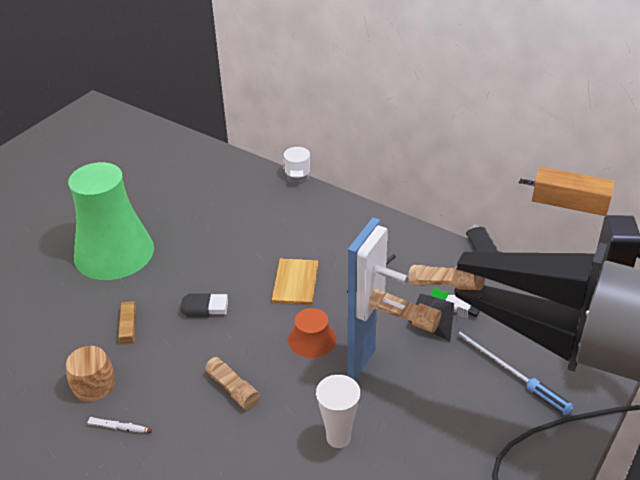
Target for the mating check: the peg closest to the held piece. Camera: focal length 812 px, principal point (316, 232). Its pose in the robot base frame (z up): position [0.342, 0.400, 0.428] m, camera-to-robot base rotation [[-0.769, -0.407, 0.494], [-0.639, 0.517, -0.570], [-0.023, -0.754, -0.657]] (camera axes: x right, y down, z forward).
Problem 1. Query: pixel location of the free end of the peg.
(407, 280)

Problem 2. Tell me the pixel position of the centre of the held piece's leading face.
(413, 275)

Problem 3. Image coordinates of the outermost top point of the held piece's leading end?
(414, 265)

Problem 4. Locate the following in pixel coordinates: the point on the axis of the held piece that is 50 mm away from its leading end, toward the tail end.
(468, 277)

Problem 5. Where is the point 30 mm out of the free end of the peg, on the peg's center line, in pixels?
(441, 292)

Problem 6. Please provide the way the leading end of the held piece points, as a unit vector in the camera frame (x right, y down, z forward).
[-0.79, 0.00, 0.61]

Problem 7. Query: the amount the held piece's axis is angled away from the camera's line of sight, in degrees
59 deg

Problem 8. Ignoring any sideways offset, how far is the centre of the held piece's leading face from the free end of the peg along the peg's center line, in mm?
3.3 mm

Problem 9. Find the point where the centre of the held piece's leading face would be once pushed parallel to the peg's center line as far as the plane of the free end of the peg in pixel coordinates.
(410, 273)

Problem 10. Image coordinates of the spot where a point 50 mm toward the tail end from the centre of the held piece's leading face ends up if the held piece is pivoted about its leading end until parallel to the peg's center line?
(470, 295)

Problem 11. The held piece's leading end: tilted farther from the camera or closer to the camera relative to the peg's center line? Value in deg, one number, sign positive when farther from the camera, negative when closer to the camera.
+17

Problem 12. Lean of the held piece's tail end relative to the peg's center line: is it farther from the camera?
no

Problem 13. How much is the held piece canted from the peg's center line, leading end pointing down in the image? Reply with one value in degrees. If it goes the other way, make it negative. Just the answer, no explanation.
+15

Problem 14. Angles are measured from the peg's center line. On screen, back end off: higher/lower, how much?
Higher, 15°

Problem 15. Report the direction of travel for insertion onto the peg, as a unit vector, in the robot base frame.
[0.98, 0.18, 0.00]

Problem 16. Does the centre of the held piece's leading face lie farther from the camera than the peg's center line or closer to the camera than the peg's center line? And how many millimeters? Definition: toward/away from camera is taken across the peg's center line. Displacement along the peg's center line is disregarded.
Unclear from this view: probably between 5.0 mm closer and 8.0 mm farther. I'd look again from closer, or from another side.

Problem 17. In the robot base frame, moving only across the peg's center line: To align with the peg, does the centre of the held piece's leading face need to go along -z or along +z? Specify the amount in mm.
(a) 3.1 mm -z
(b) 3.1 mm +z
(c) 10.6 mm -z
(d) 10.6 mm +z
a

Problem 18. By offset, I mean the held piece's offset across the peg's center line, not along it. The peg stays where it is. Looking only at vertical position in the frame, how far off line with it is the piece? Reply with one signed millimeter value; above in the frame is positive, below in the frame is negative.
+5.6 mm

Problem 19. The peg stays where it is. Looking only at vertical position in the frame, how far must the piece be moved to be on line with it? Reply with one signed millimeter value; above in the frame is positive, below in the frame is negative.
-5.6 mm
